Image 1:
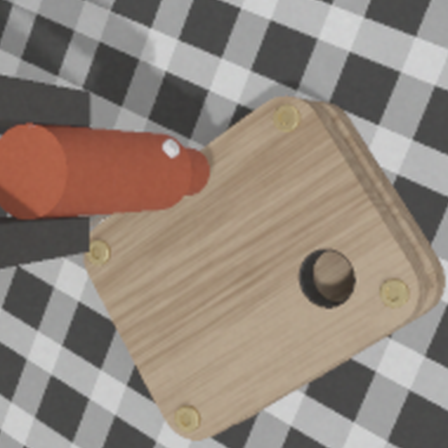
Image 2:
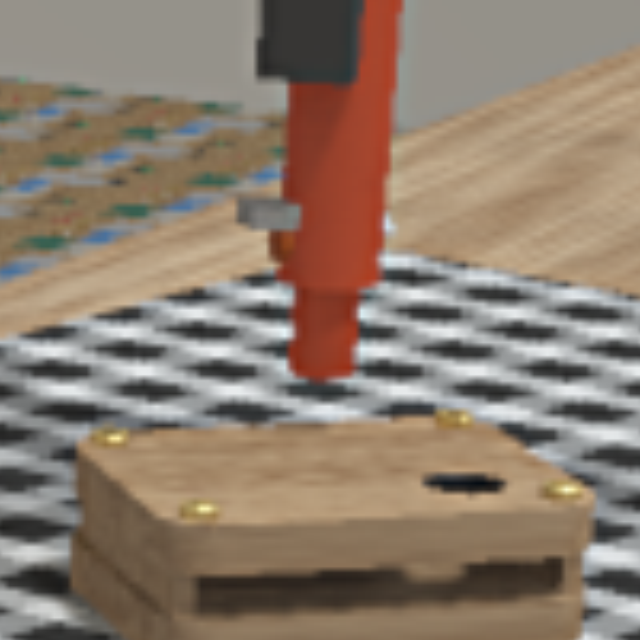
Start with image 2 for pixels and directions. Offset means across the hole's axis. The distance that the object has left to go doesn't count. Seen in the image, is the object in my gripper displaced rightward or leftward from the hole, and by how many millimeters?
Leftward, 21 mm

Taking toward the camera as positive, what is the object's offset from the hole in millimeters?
-26 mm

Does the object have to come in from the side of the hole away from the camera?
Yes
